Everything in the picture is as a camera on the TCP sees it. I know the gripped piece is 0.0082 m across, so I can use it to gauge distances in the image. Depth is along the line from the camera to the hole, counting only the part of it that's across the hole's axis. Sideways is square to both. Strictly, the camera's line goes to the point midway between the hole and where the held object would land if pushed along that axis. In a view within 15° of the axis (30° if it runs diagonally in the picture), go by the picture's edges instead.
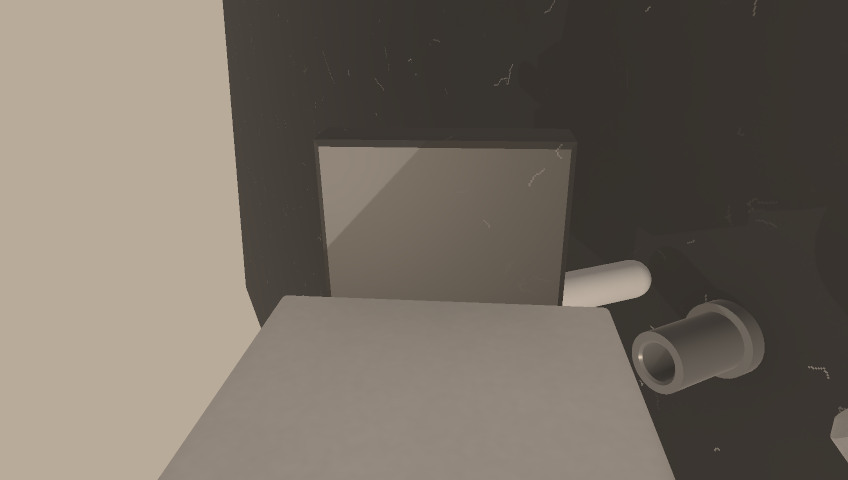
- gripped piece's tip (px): (646, 275)
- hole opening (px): (656, 362)
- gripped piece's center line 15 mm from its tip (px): (587, 287)
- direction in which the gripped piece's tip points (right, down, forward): [0.94, -0.15, 0.32]
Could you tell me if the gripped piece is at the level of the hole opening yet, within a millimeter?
yes
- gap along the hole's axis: 0.2 mm
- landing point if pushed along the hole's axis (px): (646, 275)
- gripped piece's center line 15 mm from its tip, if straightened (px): (593, 290)
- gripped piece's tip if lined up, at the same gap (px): (655, 363)
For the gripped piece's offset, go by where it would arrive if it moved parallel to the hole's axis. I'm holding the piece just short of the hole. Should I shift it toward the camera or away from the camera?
I should shift it away from the camera.
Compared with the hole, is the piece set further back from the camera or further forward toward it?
Further forward
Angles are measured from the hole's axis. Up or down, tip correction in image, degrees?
Up 3°
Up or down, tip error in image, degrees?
Down 3°
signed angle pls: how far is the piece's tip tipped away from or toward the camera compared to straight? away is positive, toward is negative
-6°
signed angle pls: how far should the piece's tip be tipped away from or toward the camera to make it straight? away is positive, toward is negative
+6°
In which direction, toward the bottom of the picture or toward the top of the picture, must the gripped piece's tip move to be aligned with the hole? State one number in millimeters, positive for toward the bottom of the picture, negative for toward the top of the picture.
18.2
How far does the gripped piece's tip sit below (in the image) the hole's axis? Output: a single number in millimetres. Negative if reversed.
-18.2
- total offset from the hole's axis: 19.6 mm
